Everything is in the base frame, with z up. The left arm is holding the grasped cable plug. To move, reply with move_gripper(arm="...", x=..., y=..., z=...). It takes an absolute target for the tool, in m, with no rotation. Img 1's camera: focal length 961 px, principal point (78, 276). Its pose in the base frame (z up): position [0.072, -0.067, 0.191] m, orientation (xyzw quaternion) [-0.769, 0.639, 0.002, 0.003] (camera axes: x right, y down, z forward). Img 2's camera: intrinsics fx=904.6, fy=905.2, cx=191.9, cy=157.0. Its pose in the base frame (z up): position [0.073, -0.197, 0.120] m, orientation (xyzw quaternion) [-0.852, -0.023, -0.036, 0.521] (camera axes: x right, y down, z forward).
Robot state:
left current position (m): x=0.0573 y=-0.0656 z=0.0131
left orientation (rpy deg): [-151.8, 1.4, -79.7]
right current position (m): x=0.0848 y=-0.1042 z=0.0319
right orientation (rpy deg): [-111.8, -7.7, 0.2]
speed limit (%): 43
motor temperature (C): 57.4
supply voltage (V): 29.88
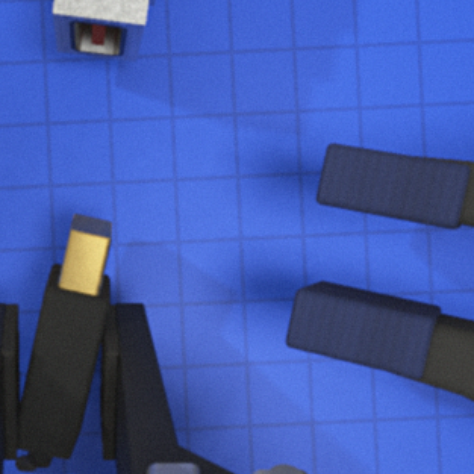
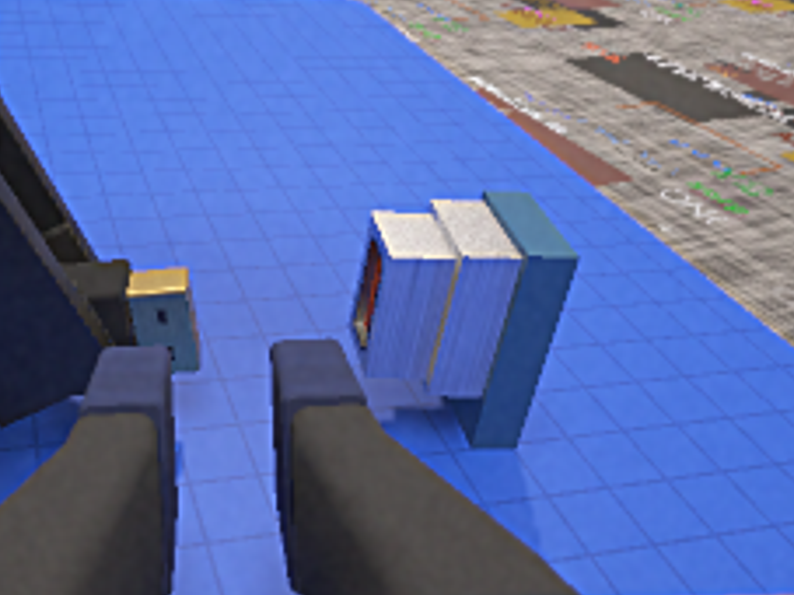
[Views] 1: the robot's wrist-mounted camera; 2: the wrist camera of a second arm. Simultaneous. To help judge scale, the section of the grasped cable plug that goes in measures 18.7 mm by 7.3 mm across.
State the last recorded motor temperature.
57.4 C
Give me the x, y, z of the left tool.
x=0.0573 y=-0.0656 z=0.0131
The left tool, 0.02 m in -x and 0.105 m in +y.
move_gripper(arm="left", x=0.0373, y=0.0394, z=0.0131)
